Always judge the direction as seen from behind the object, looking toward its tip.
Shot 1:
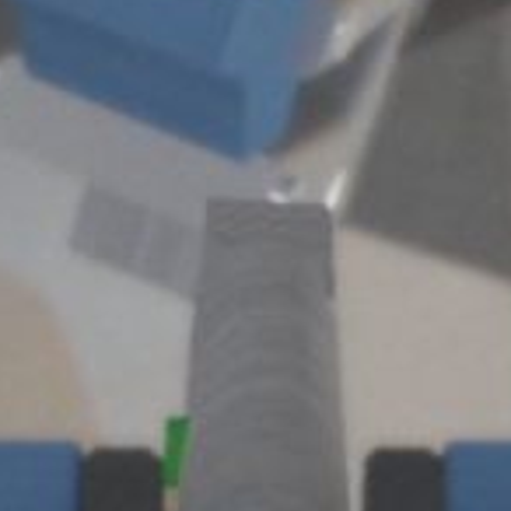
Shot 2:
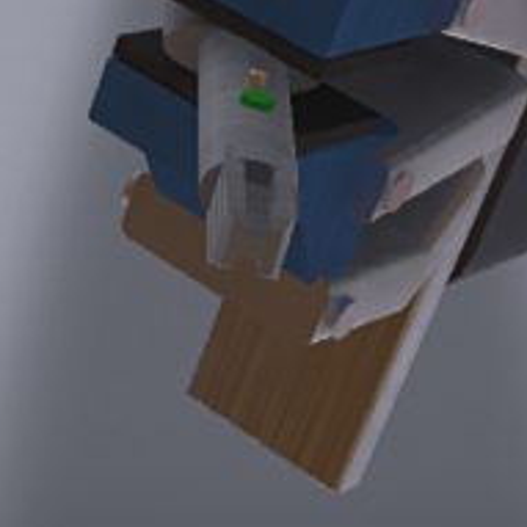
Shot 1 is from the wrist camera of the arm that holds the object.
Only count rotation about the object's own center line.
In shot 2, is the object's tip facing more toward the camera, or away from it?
toward
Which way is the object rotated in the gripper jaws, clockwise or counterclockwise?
clockwise
